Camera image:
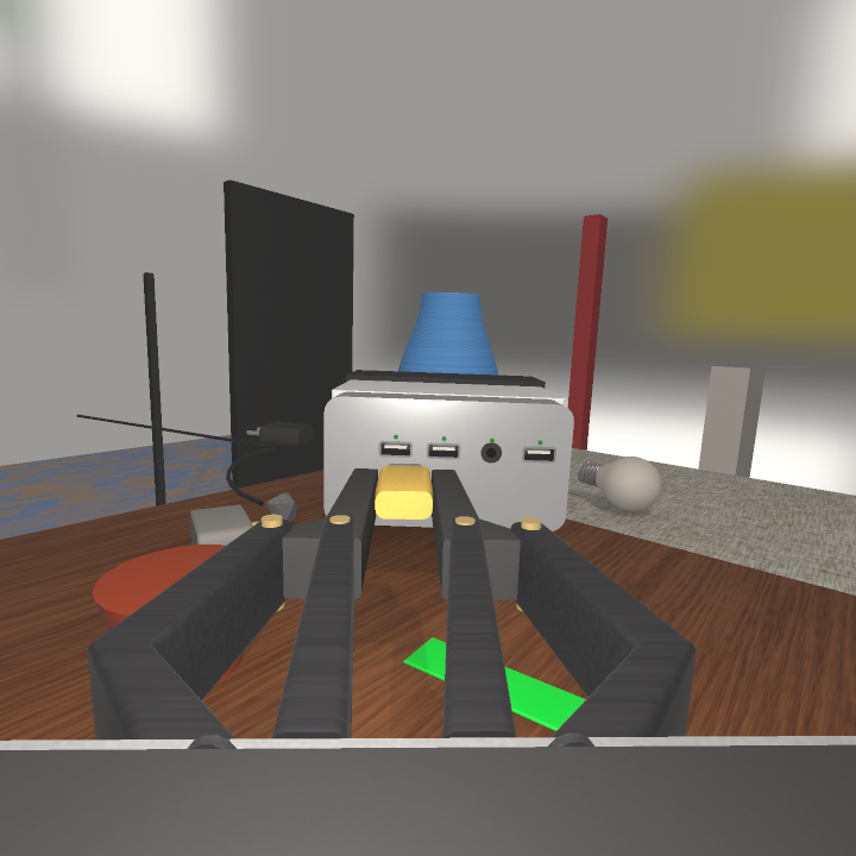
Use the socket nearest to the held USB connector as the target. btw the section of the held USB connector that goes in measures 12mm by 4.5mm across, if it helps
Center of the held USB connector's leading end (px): [405, 469]
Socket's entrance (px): [395, 449]
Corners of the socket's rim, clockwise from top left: [381, 442], [410, 443], [410, 455], [380, 454]
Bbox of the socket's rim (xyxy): [380, 442, 410, 455]
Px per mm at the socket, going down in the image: 2.3
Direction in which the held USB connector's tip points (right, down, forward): [-0.03, -0.17, 0.98]
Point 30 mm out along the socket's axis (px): [390, 466]
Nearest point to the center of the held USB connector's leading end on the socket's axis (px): [389, 466]
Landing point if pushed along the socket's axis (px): [408, 451]
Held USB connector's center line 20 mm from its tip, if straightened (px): [402, 484]
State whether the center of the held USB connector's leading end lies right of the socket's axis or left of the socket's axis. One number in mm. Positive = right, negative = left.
6
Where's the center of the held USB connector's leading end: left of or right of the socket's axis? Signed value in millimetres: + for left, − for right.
-6
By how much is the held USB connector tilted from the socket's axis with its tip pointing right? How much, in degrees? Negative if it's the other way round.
-2.6
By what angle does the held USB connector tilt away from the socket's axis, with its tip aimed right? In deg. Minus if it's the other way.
-2.6
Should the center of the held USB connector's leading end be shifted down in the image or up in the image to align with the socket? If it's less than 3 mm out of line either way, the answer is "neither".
neither
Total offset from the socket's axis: 6 mm
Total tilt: 2.6 degrees
